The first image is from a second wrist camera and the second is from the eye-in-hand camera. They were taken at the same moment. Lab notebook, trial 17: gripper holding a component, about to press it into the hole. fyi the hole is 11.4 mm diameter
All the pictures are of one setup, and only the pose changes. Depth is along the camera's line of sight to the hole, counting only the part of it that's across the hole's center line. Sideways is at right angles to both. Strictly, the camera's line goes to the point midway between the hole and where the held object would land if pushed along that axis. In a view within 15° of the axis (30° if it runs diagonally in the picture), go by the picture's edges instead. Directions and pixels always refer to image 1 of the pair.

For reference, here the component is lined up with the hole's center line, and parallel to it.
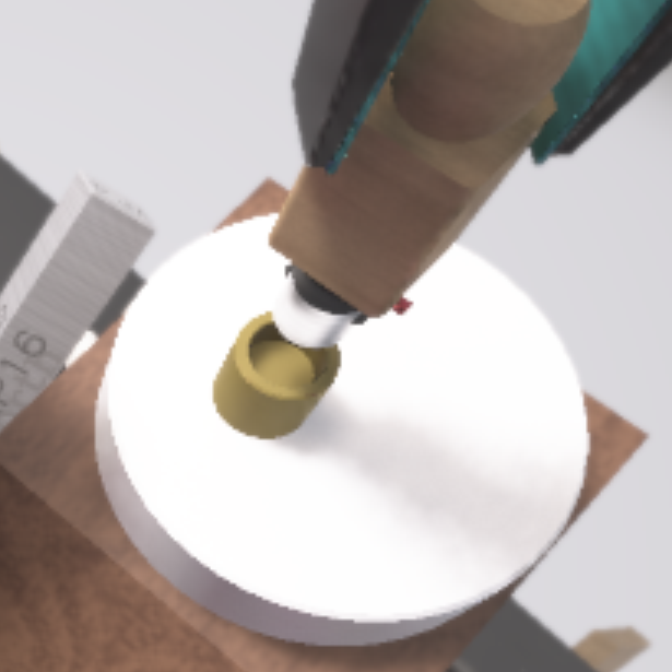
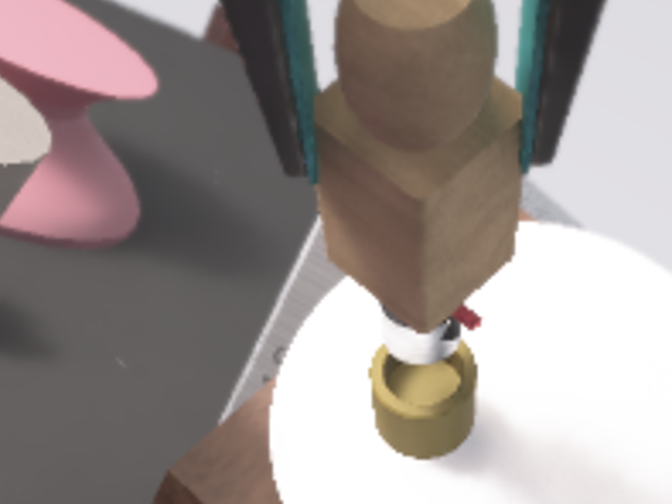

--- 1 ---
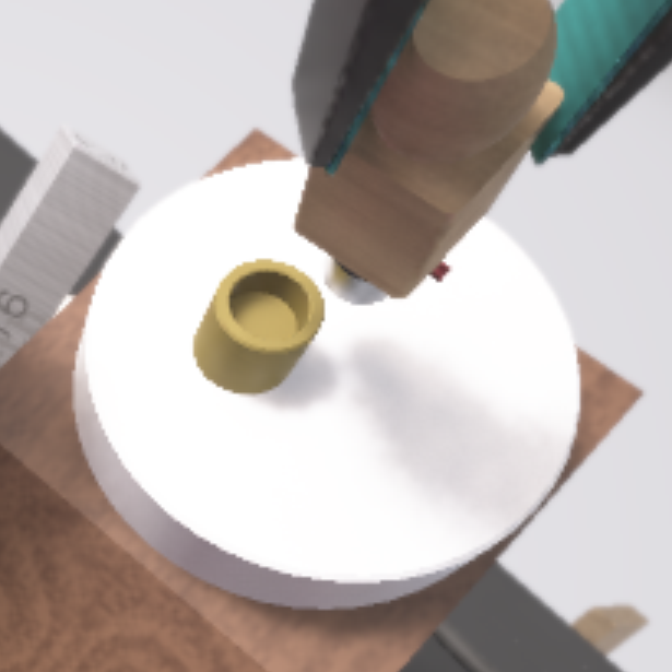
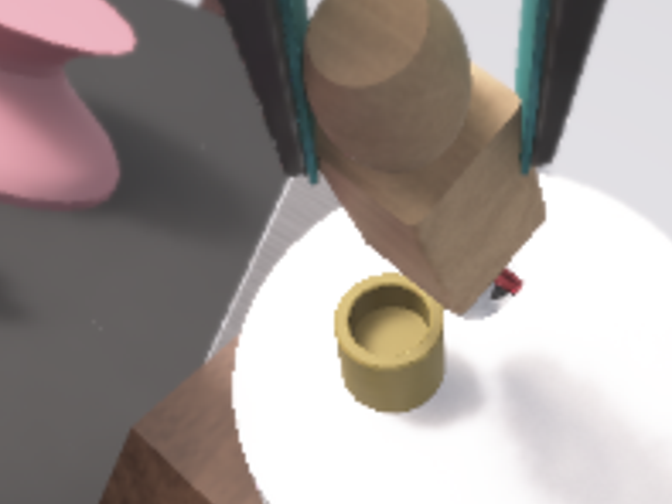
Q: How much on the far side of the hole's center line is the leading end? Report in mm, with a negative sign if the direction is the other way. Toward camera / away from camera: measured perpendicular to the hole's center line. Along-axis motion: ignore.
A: 9
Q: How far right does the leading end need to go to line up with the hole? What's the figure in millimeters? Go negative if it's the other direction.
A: -8
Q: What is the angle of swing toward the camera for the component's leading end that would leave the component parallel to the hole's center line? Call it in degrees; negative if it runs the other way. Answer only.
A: 16
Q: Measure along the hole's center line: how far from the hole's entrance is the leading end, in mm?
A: 3 mm

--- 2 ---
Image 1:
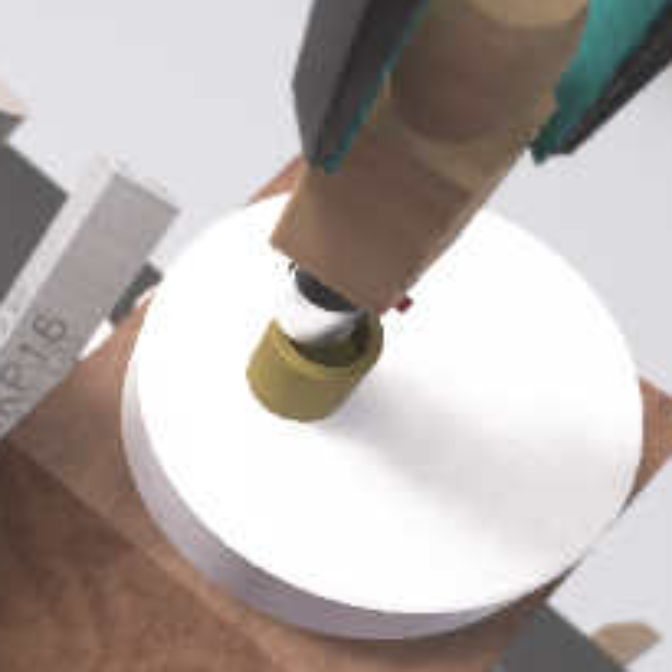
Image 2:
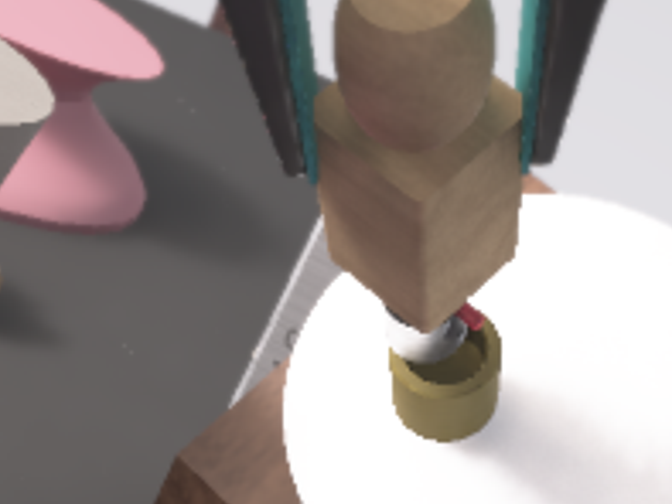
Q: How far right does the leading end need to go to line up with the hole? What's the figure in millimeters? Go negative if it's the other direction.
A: 3
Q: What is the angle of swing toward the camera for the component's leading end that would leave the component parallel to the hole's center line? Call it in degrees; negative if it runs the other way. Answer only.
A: 1
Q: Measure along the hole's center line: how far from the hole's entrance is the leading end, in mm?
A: 2 mm

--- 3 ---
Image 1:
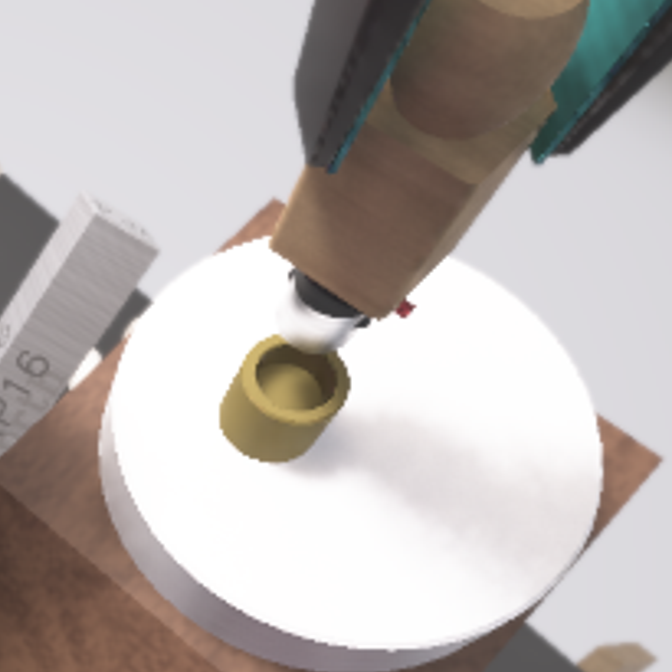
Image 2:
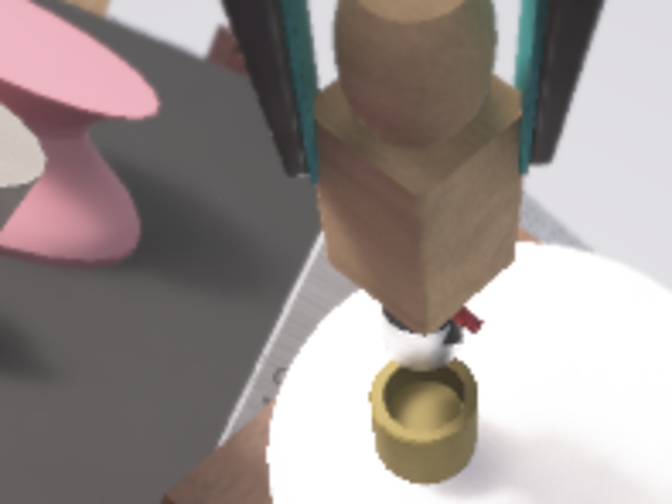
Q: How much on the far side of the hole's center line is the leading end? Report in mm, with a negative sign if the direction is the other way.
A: 3
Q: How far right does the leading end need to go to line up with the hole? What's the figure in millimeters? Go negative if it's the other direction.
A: 2
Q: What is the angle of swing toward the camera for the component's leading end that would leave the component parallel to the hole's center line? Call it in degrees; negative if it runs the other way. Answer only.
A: -1
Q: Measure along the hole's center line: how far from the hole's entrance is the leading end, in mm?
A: 8 mm

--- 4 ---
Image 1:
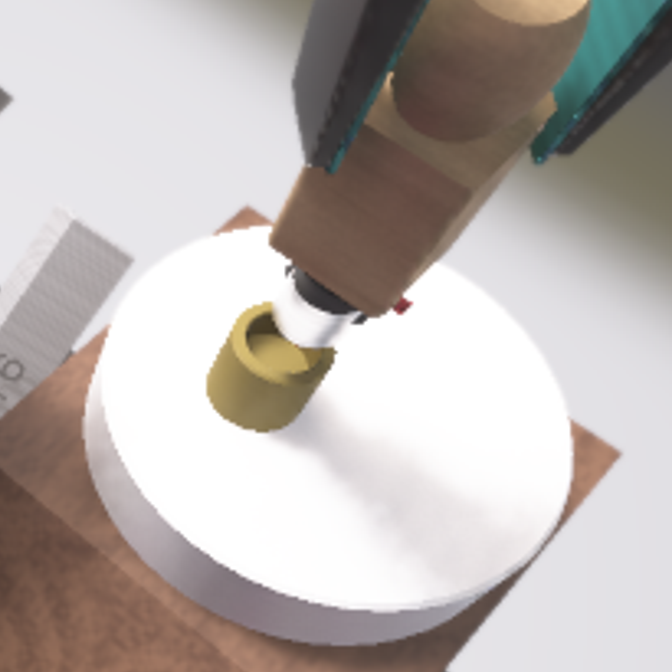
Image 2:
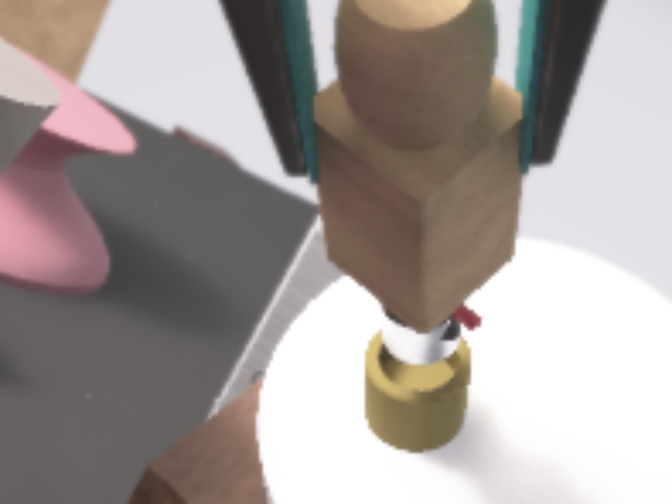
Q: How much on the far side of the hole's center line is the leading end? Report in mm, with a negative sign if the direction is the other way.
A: -2
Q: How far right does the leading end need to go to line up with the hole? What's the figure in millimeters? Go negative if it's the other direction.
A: -1
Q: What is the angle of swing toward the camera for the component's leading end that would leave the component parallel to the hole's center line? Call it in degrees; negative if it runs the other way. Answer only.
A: 7
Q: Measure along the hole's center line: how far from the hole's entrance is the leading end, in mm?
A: 8 mm
